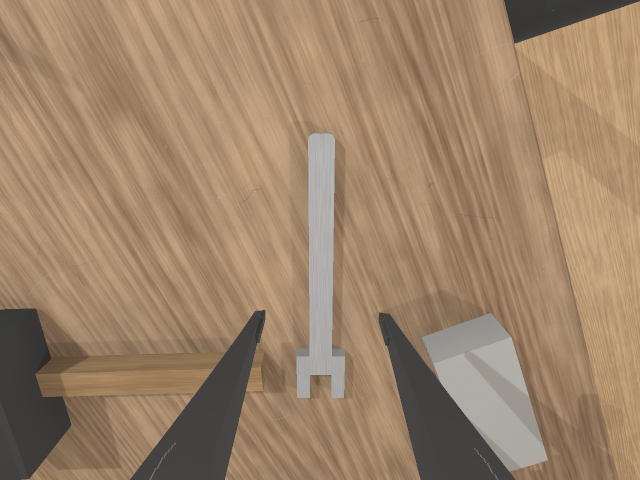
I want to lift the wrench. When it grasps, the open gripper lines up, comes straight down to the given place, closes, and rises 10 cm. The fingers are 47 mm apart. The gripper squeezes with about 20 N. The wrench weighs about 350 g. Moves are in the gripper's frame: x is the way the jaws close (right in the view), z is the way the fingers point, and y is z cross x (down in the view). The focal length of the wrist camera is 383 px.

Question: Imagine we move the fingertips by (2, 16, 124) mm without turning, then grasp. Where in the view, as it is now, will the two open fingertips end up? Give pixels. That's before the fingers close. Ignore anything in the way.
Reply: (291, 249) and (355, 250)

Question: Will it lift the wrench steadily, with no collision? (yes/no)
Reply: yes
